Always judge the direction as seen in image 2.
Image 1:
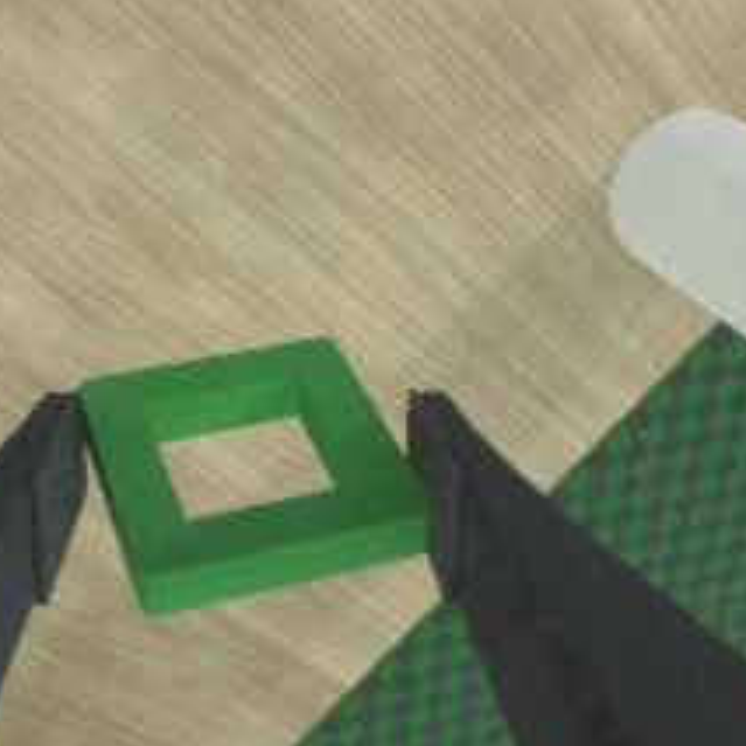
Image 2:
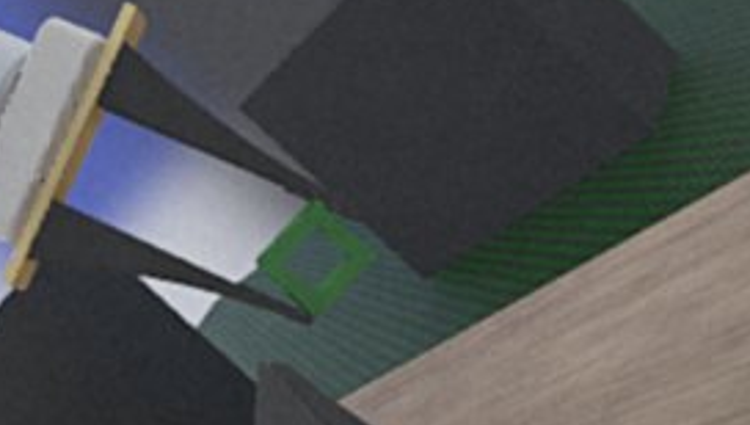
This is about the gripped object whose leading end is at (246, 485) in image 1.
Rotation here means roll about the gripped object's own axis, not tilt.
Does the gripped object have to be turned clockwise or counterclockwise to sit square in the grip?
Counterclockwise
